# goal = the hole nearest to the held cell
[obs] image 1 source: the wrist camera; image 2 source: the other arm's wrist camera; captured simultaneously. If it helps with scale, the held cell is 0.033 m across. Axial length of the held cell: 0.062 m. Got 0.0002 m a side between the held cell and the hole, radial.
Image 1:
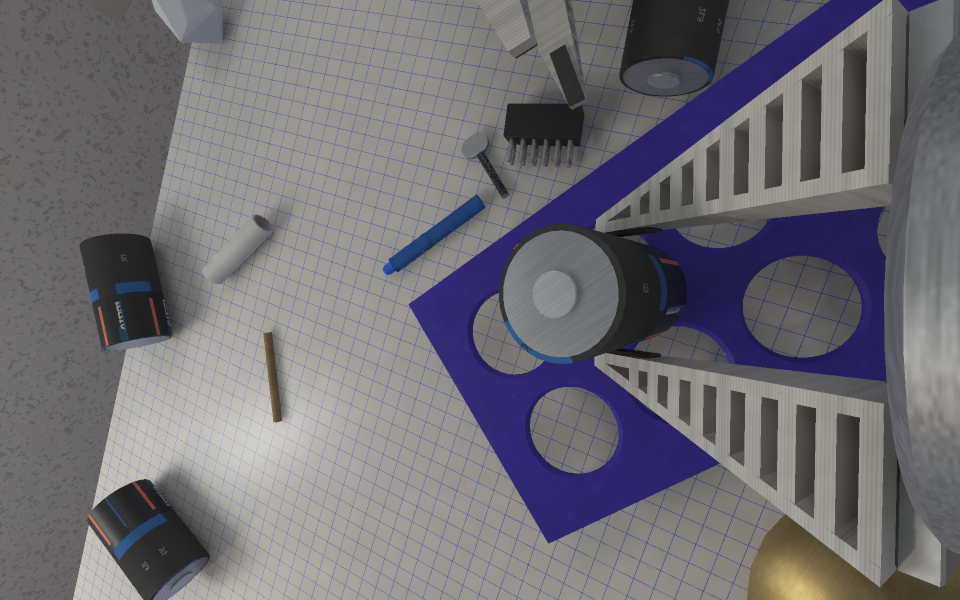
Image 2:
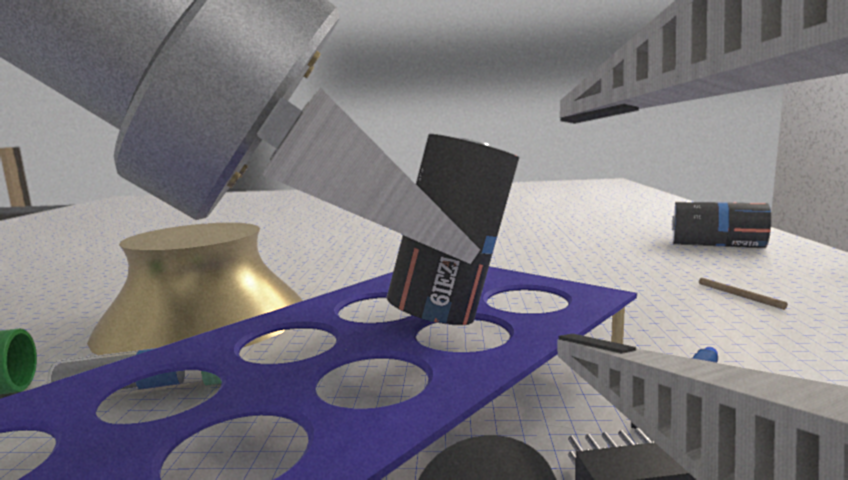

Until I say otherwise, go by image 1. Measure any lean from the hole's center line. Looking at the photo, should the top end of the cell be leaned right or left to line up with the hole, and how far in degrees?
Right, 18°
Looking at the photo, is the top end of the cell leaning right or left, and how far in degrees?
Left, 18°
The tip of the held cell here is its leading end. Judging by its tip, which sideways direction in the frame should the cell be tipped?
Left
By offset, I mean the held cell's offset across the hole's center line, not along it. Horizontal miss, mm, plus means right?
9.6 mm
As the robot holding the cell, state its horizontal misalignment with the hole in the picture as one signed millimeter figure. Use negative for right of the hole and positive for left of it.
-9.6 mm
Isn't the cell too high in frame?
No
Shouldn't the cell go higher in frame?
Yes
